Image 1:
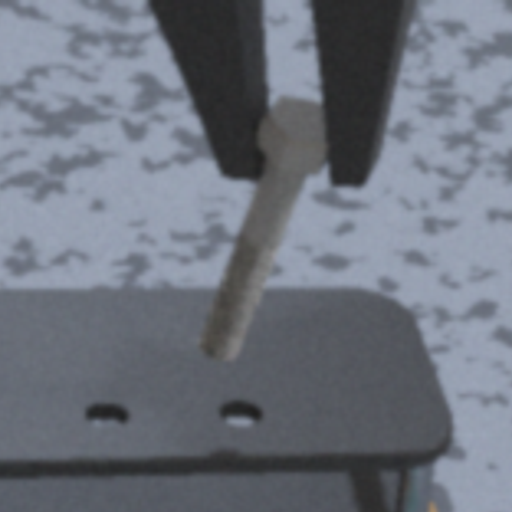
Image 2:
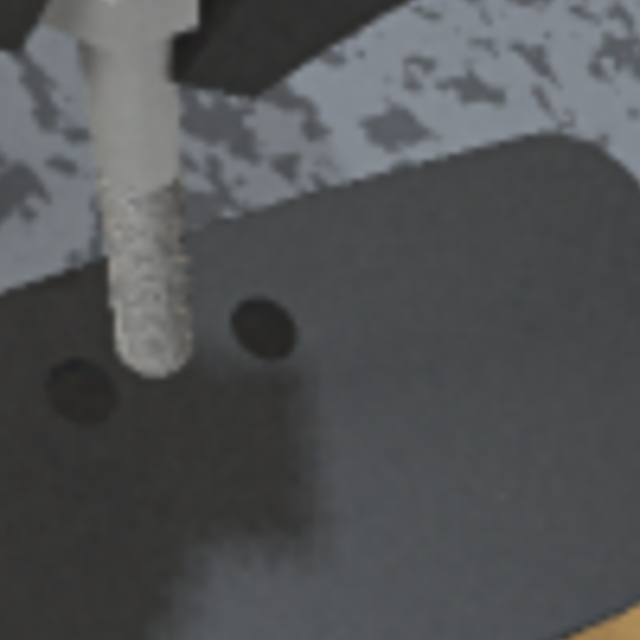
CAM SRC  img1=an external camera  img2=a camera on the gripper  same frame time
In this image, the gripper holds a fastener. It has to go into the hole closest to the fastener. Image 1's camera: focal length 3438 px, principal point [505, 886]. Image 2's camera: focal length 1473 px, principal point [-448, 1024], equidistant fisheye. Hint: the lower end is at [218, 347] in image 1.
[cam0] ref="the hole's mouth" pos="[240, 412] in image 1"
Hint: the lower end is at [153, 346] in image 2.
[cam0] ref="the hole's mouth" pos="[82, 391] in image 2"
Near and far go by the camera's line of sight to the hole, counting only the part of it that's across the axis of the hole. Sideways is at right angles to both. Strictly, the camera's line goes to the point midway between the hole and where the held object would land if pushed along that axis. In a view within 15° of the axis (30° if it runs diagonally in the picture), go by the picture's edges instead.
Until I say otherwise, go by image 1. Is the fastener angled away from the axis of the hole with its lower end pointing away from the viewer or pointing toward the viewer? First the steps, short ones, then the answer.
If it were straight, the fastener would be seen about 59° from end-on
It's seen about 47° from end-on
Its top leans 59 - 47 = 12° toward the viewer, so its lower end points away from the viewer
So: Away
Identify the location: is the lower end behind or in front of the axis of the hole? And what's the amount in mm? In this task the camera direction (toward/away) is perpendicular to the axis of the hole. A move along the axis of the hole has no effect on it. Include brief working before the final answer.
Image 1: lower end at [218, 347], hole at [240, 412]
Image 2: lower end at [153, 346], hole at [82, 391]
Let g be the gap along the axis, d the offset away from image 1's camera, and s the offset to the right in image 1
s ≈ -3.9 mm
In image 1 it looks 8.7 mm out along the axis: 0.85 g + 0.53 d = 8.7
In image 2 it looks 6.1 mm out along the axis: 0.44 g - 0.69 d - 0.58 s = 6.1
Solving: g = 9.8 mm, d = 0.7 mm
So: Behind, 0.7 mm
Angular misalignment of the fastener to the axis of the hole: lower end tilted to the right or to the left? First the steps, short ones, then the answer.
Lower end at [218, 347]
30 mm back along its center line: [277, 192]
If it were straight, that would be at [232, 154]
The difference has a component of 47.3 px to the right
At about 7.51 px/mm, that's 47.3 / 7.51 = 6.3 mm
Its top leans asin(6.3 / 30) = 12° that way, so its lower end points to the left
So: Left
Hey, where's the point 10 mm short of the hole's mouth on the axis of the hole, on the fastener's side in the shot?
[245, 351]
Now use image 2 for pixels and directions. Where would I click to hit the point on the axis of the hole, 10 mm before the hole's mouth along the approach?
[106, 343]
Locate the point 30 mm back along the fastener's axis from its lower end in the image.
[129, 85]
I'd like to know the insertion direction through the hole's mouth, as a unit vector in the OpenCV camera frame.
[0.15, -0.02, 0.99]
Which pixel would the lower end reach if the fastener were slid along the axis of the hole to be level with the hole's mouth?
[127, 393]
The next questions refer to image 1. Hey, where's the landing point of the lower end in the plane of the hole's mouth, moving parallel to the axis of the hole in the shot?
[213, 407]
